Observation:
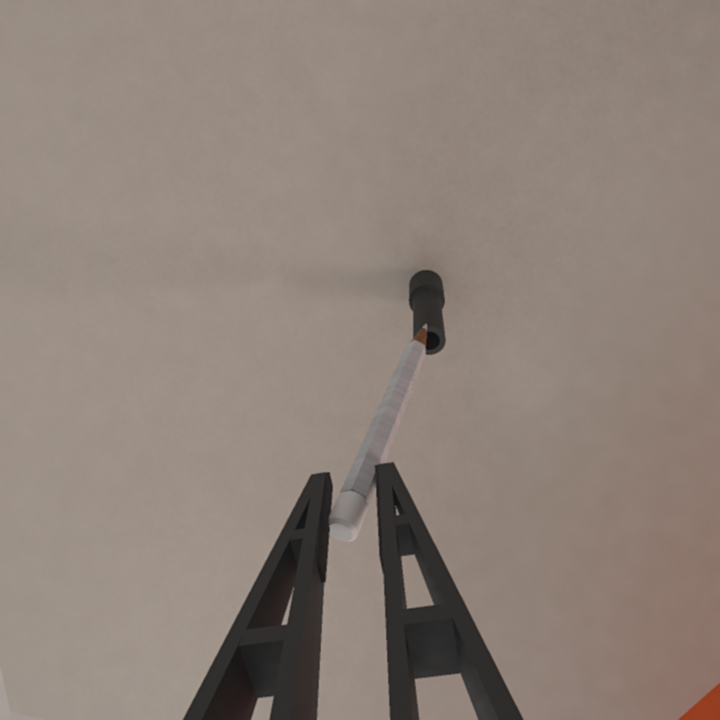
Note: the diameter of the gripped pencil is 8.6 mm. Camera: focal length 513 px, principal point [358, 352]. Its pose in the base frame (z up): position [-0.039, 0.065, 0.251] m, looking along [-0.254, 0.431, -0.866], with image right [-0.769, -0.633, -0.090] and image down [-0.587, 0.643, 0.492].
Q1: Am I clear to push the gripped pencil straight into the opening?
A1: No. Tilt the gripped pencil's rear end 12.7 degrees right, pivoting on its leading end. Move the gripped pencil 0.9 mm right and 8.1 mm farther from the camera. Then slide it straight in.

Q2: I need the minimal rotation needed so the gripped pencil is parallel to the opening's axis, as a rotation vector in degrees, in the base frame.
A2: [10, -8, 0]

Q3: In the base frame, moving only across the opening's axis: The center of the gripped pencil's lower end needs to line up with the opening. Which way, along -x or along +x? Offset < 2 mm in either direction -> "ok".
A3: -x

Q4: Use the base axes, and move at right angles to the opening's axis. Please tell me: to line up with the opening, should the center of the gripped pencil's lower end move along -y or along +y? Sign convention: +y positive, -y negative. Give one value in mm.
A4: 4.9

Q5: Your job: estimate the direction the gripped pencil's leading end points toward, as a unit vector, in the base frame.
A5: [-0.13, -0.18, -0.98]

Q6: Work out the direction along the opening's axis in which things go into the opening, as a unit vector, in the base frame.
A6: [0.00, 0.00, -1.00]
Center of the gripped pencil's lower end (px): [426, 324]
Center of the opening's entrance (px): [429, 340]
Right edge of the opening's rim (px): [440, 340]
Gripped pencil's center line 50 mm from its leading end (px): [397, 393]
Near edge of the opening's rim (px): [428, 331]
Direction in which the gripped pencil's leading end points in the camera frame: [0.30, -0.52, 0.80]
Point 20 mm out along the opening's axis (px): [430, 364]
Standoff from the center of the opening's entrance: 0.6 mm
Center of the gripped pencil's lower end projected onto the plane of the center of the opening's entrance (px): [426, 324]
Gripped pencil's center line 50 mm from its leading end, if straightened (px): [429, 390]
